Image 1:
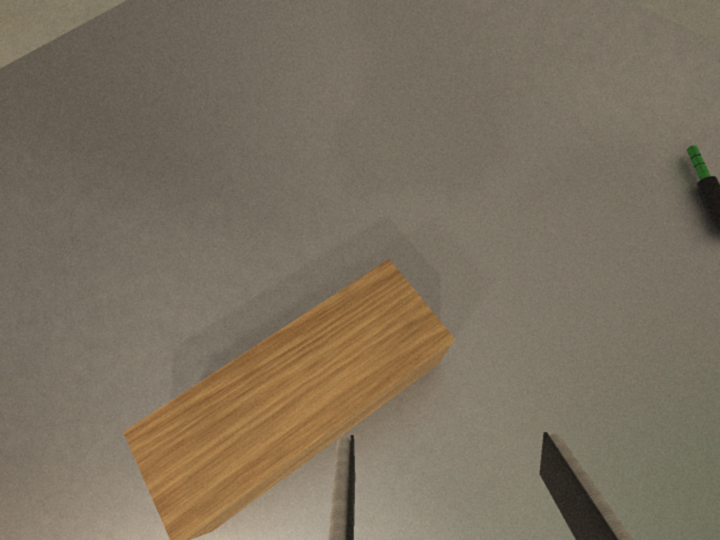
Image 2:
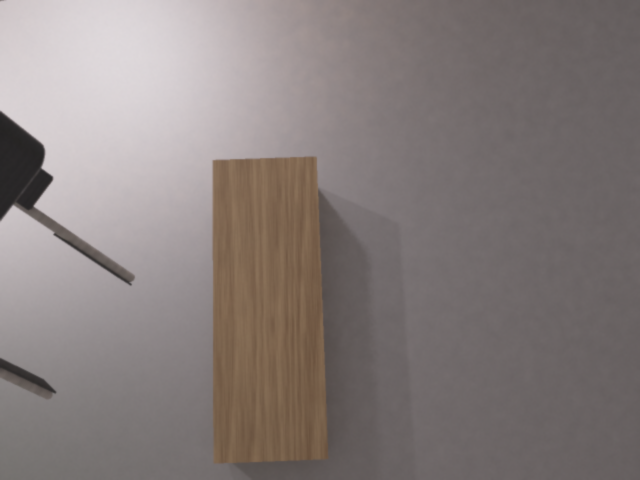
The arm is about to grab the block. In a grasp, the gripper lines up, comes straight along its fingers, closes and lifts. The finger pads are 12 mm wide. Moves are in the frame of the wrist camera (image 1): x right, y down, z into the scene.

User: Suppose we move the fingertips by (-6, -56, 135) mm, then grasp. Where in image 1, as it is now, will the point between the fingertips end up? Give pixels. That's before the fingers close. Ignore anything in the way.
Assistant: (387, 248)

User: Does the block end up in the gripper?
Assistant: No
